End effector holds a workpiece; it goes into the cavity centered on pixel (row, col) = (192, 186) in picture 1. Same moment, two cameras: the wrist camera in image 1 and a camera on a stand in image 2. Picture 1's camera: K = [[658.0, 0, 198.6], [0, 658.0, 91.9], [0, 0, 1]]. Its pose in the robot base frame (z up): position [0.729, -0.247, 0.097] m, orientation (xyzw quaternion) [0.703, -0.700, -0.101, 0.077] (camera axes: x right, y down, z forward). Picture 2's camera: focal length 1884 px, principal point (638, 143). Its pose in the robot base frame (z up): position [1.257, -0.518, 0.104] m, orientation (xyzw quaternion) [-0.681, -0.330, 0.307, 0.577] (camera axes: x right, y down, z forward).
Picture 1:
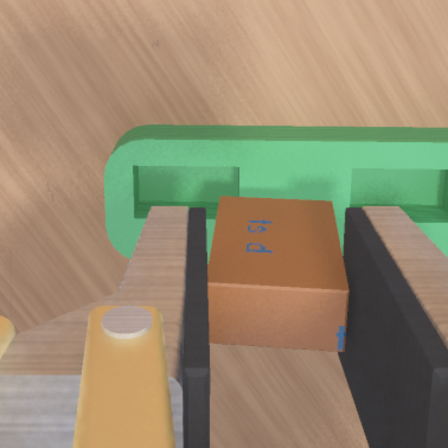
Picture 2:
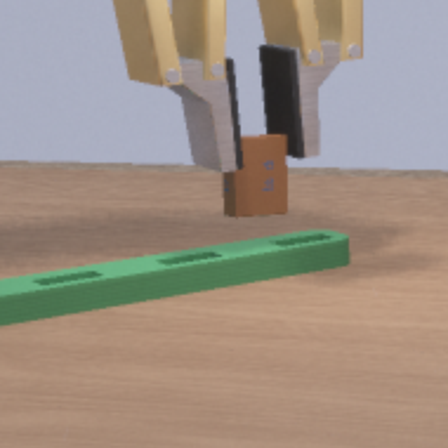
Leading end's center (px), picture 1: (274, 222)
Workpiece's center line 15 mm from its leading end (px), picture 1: (275, 271)
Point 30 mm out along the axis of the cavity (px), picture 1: (175, 275)
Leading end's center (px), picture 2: (256, 214)
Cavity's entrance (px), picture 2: (301, 240)
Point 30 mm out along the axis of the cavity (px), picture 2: (296, 153)
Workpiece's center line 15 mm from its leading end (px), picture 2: (255, 170)
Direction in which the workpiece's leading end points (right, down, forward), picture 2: [0.01, 1.00, 0.06]
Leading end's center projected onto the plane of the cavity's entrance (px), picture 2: (258, 246)
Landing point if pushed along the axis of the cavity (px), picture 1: (270, 197)

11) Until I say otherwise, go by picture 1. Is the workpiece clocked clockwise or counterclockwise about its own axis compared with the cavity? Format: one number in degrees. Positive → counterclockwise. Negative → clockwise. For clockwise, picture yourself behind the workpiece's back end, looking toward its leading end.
0.0

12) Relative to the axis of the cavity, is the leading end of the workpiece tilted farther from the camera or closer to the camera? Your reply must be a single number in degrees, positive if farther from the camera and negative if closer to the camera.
-2.7

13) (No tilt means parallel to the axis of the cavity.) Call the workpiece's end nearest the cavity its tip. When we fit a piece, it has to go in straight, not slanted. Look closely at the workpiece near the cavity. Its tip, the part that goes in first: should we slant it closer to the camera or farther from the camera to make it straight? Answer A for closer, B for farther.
B

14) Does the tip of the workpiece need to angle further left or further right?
Further left

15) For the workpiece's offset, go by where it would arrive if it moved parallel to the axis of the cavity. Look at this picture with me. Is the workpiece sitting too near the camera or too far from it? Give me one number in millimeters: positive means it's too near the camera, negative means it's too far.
-1.1 mm

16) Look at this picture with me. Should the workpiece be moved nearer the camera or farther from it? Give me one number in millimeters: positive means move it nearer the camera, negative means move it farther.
+1.1 mm

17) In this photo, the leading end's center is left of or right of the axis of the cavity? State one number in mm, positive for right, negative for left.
15.7

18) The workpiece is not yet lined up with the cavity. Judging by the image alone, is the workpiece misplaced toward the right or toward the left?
Toward the right
